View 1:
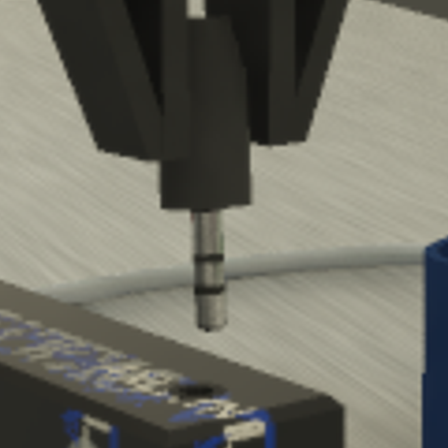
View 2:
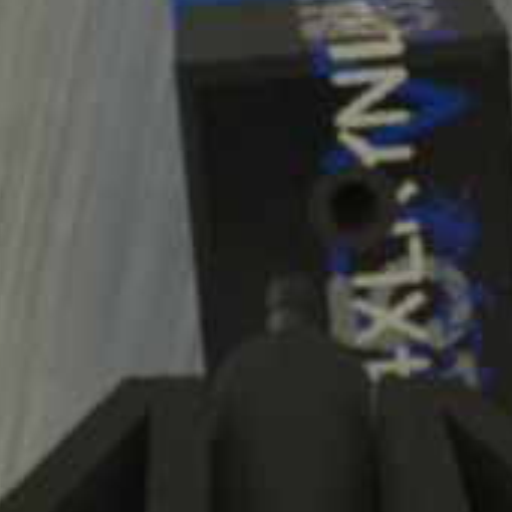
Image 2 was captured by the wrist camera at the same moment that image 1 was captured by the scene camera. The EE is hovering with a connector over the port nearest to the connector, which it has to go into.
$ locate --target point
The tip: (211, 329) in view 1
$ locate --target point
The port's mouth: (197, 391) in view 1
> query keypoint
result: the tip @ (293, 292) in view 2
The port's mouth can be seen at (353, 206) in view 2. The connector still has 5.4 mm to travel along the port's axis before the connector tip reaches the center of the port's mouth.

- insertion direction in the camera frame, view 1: [0.04, 0.96, 0.29]
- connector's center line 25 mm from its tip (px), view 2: (294, 499)
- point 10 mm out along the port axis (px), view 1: (195, 304)
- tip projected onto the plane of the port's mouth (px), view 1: (212, 376)
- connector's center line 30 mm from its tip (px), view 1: (199, 62)
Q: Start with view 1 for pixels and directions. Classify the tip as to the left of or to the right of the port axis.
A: right
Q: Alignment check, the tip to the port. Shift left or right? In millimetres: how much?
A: left, 2 mm
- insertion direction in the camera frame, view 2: [0.00, -0.17, 0.99]
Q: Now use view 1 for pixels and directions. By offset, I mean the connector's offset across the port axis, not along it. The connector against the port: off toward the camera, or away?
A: away
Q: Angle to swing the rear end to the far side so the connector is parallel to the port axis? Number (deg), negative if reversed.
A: -7.5
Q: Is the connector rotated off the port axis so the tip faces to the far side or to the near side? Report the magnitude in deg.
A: near side, 7.5°
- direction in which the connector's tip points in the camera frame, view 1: [0.06, 0.99, 0.16]
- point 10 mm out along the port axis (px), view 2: (364, 255)
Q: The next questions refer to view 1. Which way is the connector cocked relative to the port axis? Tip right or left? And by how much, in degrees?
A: right, 1.7°
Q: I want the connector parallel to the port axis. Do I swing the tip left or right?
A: left
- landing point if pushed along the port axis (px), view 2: (289, 264)
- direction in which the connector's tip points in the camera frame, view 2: [0.04, -0.29, 0.96]
